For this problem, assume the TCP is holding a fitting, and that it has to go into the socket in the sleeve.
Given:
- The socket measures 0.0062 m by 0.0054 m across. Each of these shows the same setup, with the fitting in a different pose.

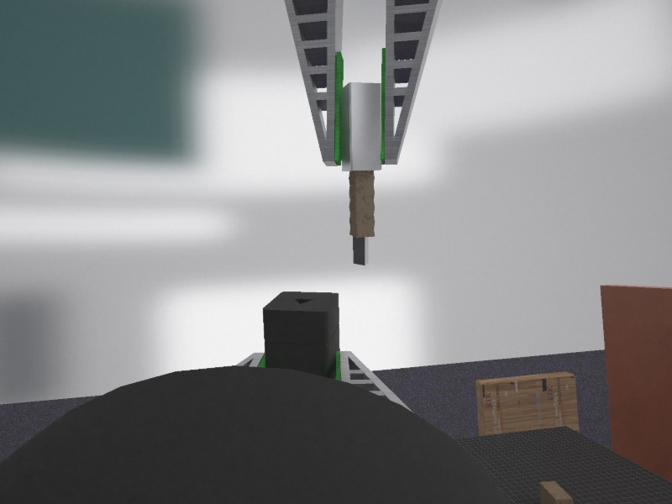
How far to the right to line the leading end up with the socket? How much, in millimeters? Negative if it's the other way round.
-19.1

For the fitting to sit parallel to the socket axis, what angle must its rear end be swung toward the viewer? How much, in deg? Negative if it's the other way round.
0.0

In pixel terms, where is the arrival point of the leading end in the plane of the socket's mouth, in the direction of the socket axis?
(362, 299)

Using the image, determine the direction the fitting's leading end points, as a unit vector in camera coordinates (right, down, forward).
[0.02, 0.99, 0.17]

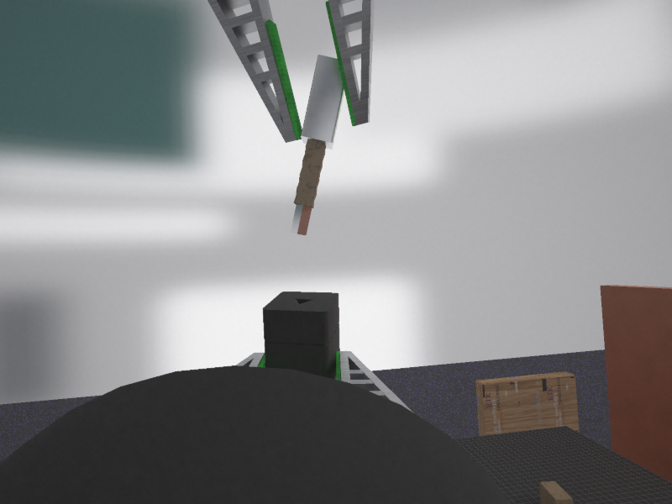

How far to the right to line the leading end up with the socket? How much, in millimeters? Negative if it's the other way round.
0.8

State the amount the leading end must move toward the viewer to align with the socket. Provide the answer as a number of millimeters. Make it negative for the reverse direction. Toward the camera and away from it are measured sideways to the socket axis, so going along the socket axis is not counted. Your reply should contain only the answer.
1.1

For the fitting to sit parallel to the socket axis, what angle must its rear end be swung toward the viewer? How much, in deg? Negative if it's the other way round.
5.5

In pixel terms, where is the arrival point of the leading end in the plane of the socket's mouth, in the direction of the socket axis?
(300, 299)

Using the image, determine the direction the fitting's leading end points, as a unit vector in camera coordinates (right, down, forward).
[-0.21, 0.98, 0.05]

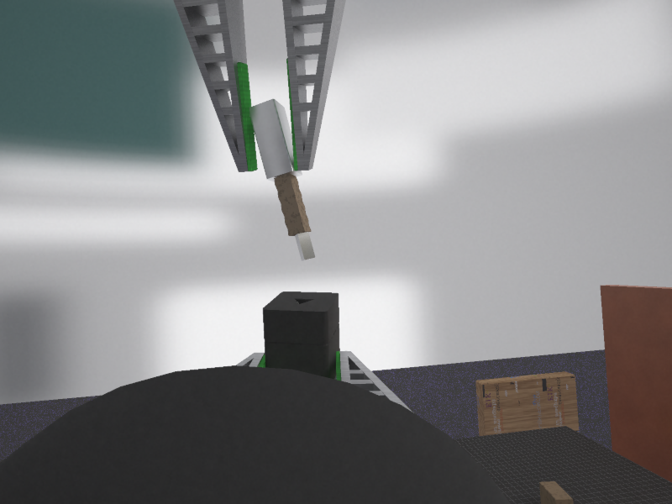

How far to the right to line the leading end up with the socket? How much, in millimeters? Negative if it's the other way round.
-1.9

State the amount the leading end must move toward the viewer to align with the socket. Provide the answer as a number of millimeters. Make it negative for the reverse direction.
9.2

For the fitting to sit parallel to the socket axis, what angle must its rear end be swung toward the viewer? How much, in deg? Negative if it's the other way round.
11.4

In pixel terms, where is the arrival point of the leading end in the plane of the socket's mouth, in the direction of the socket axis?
(308, 292)

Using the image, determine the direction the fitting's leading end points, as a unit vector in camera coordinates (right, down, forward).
[0.26, 0.97, -0.01]

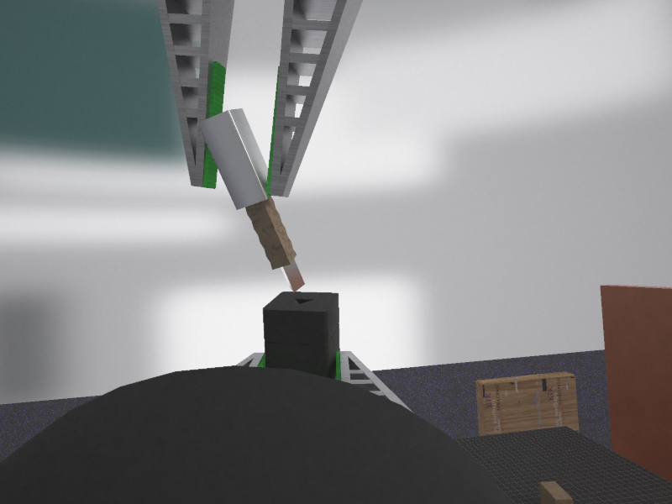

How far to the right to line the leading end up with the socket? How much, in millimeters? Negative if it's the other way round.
1.8

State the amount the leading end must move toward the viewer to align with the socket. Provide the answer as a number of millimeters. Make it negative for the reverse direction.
-6.5

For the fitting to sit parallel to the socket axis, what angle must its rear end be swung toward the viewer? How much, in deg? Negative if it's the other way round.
-6.2

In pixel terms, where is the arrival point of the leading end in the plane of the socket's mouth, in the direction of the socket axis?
(297, 306)

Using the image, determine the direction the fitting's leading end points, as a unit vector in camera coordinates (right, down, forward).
[0.35, 0.89, 0.29]

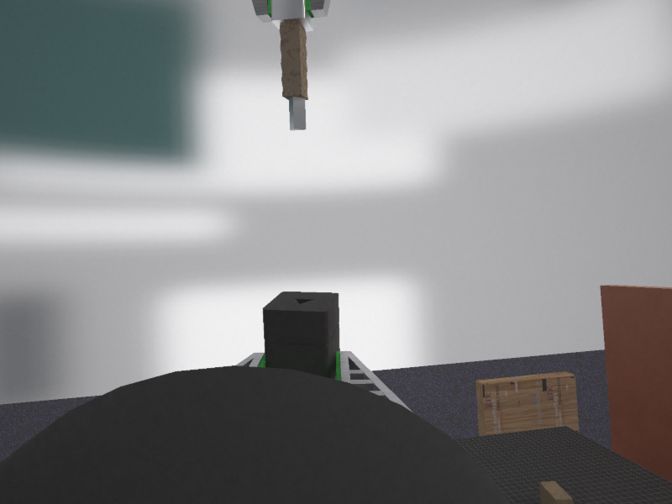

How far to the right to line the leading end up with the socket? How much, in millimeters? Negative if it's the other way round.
0.0

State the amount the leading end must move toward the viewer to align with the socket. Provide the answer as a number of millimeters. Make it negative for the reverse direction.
0.0

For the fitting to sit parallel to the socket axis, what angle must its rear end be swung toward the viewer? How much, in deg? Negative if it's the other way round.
0.0

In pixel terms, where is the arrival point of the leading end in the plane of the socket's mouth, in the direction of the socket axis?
(302, 300)

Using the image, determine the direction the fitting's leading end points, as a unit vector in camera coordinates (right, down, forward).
[0.02, 0.99, 0.17]

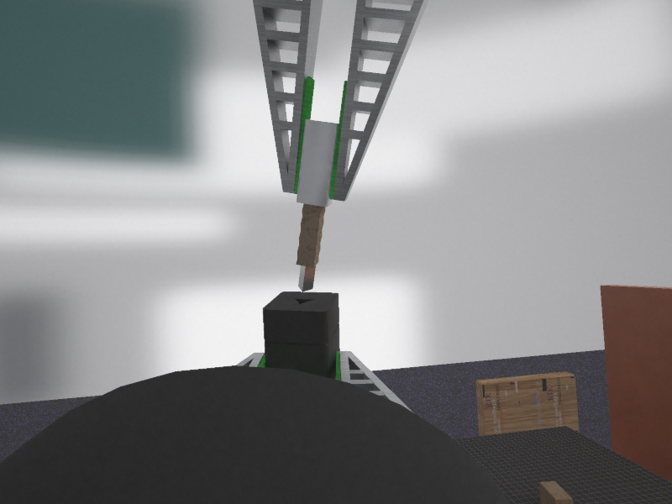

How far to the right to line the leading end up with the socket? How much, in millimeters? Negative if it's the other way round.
-0.7

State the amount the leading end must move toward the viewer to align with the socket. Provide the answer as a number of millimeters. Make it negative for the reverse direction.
4.8

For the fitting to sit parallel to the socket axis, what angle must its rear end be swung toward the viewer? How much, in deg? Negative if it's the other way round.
-5.3

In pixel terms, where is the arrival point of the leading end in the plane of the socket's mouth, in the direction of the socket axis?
(304, 296)

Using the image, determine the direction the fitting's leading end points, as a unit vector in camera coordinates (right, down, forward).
[-0.13, 0.96, 0.24]

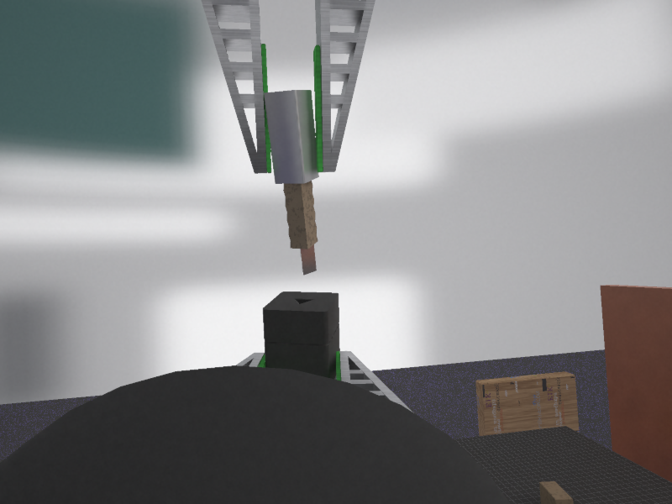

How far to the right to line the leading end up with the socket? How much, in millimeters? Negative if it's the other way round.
-1.8

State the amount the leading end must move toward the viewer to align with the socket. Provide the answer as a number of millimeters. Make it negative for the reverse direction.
-1.1

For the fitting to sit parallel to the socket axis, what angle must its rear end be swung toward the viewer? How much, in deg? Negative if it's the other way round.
-8.9

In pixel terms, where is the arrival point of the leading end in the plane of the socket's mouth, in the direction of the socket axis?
(308, 301)

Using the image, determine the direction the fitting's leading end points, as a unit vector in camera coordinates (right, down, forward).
[0.08, 0.94, 0.32]

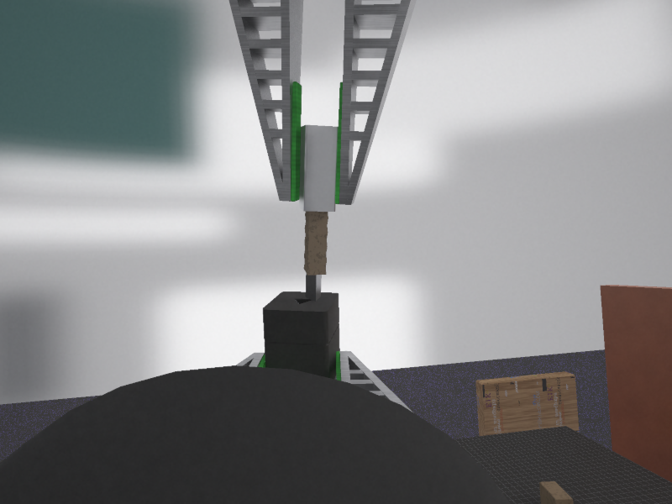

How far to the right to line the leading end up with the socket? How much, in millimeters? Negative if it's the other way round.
-3.6

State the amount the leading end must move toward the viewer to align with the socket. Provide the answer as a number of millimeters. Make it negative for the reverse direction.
0.6

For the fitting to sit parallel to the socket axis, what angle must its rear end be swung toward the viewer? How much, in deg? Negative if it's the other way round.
-3.3

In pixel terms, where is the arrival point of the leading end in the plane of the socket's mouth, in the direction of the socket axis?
(314, 299)

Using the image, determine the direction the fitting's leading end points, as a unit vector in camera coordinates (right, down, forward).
[-0.04, 0.97, 0.22]
